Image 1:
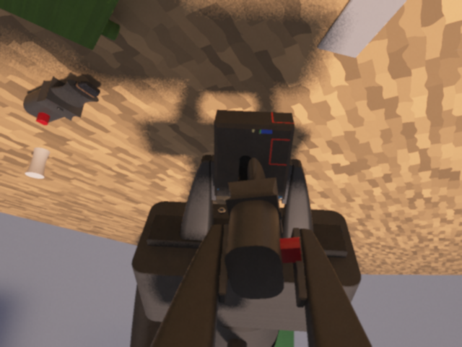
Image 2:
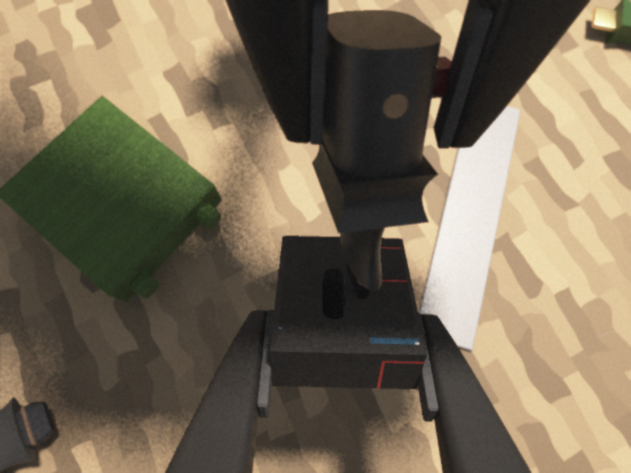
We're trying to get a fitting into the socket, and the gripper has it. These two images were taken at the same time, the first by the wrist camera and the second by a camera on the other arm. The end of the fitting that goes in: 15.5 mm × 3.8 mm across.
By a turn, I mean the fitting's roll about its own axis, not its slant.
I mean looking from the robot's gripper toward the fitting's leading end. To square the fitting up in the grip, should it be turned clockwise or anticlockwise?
clockwise
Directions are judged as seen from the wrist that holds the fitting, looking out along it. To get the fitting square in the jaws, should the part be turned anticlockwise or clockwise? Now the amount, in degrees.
clockwise, 12°
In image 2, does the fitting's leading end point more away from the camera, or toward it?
away
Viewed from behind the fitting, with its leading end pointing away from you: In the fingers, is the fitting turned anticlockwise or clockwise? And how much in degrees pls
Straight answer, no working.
anticlockwise, 12°
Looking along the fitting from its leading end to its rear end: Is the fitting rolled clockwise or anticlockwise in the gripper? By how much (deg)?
clockwise, 12°
